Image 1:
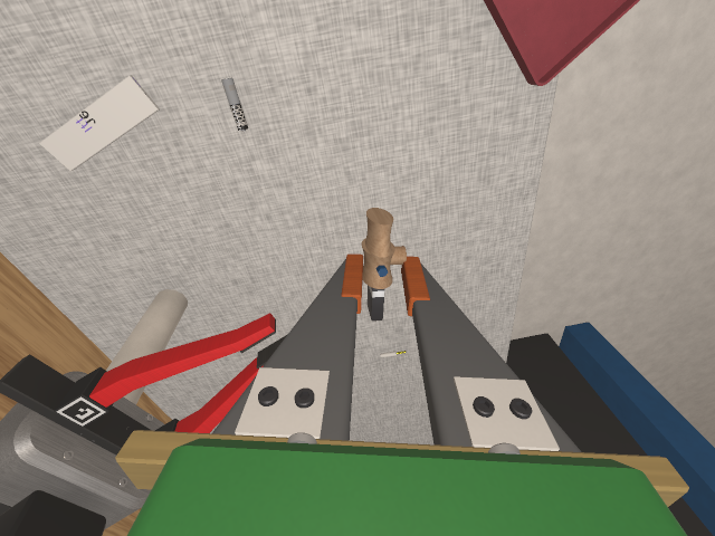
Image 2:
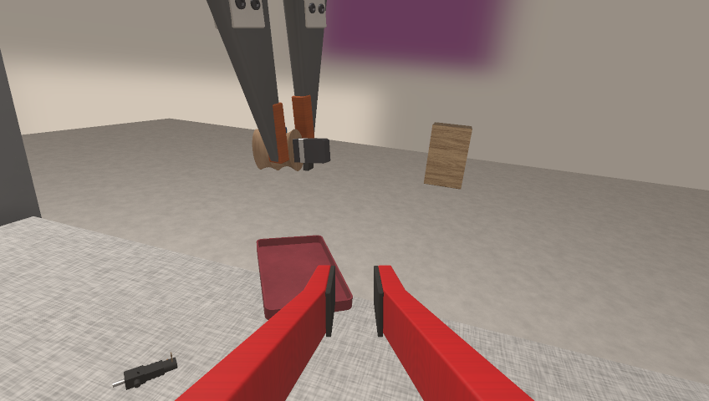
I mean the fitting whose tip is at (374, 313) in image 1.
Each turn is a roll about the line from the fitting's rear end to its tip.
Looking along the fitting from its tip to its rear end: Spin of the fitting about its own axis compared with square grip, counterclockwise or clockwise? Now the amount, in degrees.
clockwise, 9°
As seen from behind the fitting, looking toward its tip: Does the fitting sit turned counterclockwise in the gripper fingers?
yes
